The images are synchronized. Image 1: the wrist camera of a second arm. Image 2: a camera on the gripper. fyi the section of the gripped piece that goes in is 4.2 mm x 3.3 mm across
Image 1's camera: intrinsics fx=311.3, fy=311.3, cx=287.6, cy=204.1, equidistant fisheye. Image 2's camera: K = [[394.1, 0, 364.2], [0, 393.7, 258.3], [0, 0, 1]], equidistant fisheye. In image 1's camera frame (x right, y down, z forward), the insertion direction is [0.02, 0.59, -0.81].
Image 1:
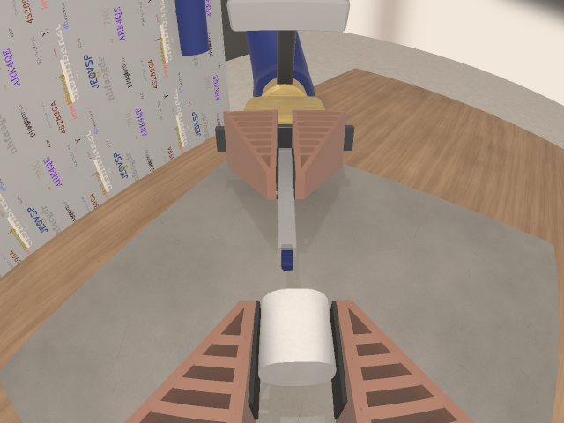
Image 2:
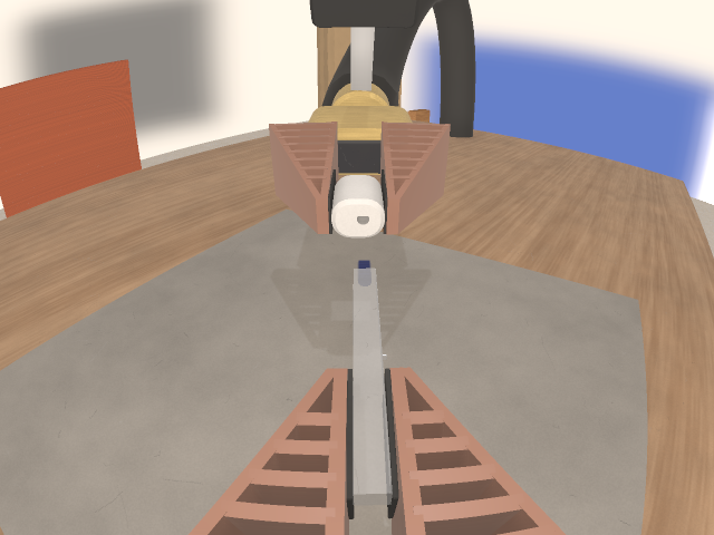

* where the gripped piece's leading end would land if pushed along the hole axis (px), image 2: [363, 233]
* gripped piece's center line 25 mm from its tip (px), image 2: [365, 312]

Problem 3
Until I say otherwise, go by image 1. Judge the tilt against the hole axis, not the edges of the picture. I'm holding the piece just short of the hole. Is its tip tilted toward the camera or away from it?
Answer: Away from the camera.
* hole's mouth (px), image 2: [363, 219]
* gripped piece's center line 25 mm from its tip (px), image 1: [286, 219]
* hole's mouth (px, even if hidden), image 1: [288, 300]
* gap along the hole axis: 19 mm

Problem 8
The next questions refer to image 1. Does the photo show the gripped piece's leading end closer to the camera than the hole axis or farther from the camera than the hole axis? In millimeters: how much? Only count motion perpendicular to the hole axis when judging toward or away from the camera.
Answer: 6 mm farther
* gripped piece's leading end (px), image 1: [287, 267]
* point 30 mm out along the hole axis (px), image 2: [364, 269]
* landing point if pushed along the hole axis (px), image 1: [288, 312]
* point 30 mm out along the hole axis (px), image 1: [287, 232]
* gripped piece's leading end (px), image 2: [364, 263]

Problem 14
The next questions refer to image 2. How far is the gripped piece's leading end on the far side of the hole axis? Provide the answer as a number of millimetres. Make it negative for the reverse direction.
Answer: 6

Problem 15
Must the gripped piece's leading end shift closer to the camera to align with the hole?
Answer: yes
